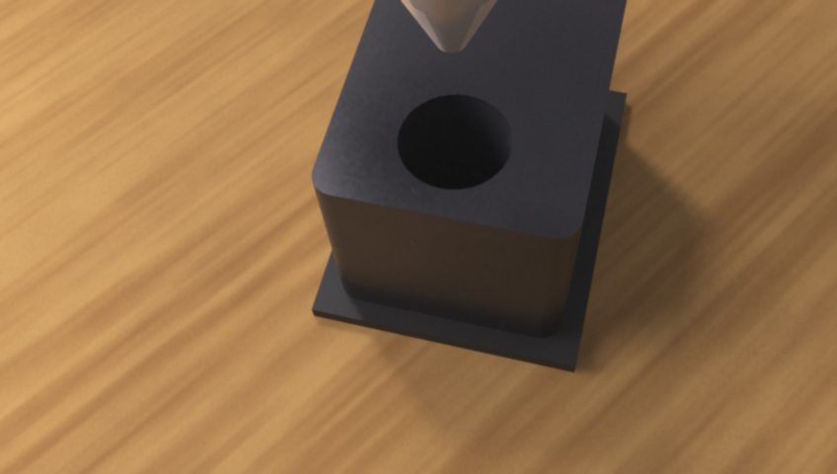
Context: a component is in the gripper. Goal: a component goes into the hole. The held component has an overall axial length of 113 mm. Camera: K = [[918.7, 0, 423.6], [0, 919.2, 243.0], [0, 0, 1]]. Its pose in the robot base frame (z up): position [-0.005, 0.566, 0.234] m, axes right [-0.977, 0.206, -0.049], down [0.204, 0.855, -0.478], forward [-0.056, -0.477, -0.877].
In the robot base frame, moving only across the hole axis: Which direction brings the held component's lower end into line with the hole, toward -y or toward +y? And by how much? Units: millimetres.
+y, 0.5 mm

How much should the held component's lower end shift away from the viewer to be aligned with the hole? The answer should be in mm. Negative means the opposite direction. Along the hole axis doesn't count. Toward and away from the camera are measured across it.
-0.5

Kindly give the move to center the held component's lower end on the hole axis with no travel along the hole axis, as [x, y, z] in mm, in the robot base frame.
[0.2, 0.5, 0.0]

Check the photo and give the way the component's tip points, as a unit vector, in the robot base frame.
[0.00, 0.00, -1.00]

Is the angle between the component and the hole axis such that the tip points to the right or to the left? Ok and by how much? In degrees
0°

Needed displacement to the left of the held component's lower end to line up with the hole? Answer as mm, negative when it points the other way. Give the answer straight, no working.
+0.1

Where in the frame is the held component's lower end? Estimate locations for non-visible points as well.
[451, 40]

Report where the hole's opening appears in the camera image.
[454, 140]

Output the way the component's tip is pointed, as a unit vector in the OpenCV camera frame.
[0.05, 0.48, 0.88]

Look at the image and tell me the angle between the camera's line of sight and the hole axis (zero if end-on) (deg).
35°

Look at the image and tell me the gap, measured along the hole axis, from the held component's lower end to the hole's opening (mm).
33.7 mm

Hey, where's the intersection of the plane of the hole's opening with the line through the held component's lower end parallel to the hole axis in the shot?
[454, 138]

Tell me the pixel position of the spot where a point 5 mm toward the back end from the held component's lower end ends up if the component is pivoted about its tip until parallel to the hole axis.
[451, 22]
